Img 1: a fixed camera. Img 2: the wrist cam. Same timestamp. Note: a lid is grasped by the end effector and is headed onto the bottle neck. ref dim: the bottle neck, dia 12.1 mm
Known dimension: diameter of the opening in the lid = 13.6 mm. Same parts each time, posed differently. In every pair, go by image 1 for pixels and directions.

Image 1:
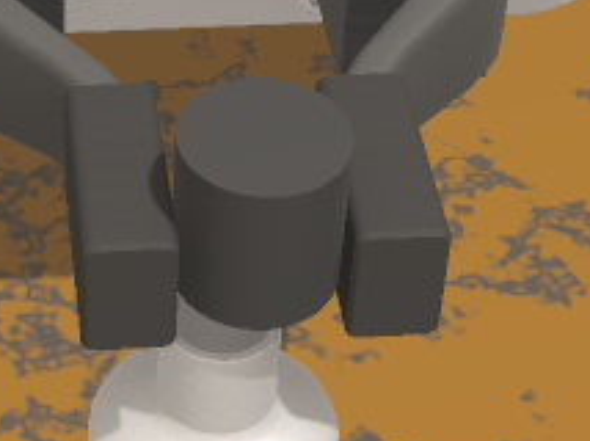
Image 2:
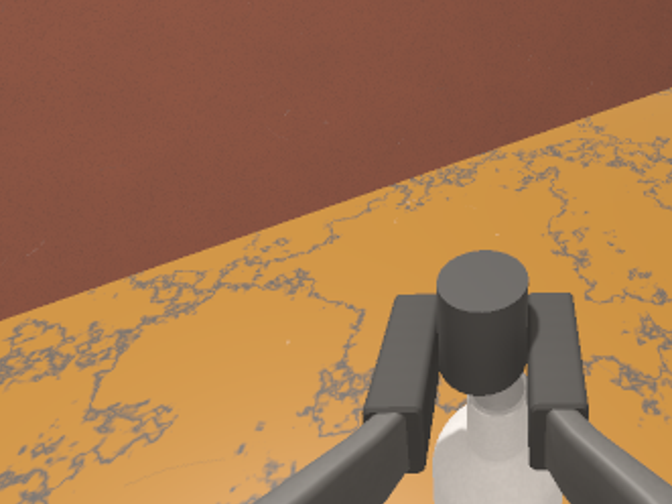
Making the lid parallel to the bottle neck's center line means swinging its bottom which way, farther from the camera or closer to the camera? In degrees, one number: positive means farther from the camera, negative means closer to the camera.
0
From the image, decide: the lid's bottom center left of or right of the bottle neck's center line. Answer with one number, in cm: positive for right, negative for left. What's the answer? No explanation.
0.29
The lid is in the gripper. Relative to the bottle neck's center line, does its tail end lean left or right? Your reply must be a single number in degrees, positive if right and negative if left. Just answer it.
0
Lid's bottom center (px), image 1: (254, 269)
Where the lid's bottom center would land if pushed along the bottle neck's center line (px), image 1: (250, 316)

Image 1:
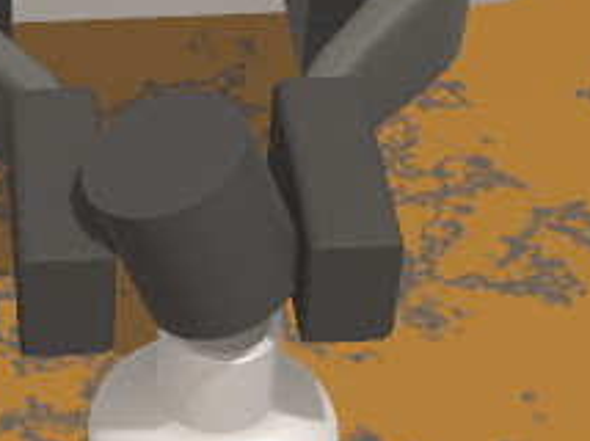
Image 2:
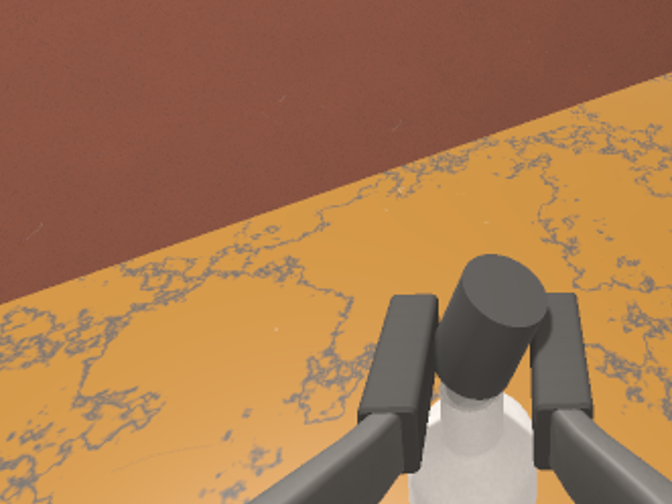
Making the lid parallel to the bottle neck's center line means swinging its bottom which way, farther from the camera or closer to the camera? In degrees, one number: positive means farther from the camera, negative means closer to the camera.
-2
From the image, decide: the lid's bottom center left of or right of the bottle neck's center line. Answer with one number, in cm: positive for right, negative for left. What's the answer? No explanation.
0.00
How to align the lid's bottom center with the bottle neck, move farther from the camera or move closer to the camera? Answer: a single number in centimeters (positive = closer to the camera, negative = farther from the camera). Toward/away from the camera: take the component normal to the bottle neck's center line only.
-0.02
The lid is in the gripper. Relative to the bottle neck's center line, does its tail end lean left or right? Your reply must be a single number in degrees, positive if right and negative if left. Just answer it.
-21
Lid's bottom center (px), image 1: (224, 276)
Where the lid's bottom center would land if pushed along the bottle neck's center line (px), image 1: (221, 317)
